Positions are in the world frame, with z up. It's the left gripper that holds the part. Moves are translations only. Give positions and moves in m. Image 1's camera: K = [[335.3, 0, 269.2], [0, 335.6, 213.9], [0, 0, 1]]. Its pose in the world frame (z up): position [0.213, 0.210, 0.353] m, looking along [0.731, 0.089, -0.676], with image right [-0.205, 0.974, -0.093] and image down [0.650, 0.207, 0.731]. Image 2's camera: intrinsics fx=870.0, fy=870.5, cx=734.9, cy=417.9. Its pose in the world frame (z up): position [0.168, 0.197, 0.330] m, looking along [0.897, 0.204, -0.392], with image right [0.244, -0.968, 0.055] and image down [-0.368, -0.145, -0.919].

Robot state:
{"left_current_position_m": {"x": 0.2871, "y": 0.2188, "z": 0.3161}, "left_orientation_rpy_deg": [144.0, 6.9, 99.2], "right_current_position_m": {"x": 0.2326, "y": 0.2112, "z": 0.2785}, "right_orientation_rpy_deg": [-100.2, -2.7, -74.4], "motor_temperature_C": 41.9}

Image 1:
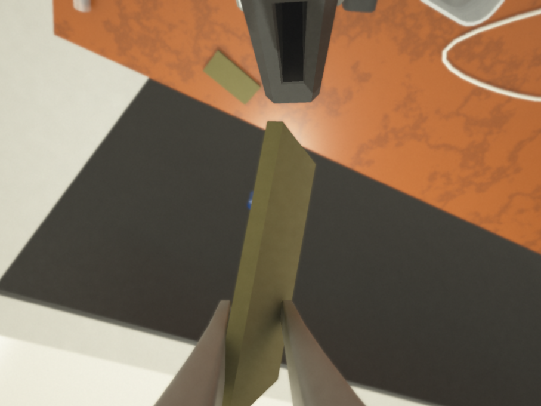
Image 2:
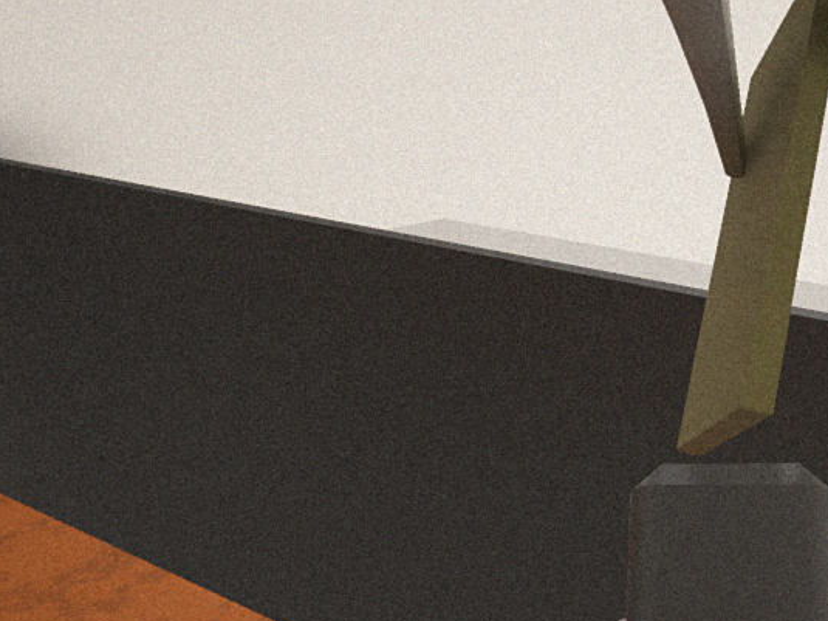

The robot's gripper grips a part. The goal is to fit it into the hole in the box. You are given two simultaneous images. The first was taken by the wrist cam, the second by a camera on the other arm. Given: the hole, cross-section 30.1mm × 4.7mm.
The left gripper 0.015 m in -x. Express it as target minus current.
{"x": -0.0150, "y": 0.0000, "z": 0.0000}
